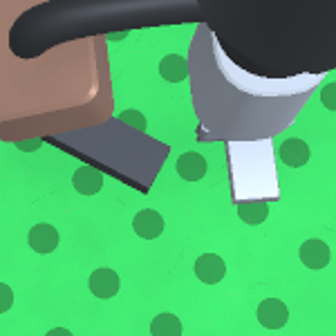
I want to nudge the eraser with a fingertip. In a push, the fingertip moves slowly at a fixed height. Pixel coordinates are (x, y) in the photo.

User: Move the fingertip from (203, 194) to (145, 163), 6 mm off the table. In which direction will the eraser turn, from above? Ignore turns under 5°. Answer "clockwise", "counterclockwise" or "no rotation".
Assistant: no rotation

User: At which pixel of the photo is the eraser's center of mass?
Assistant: (105, 143)
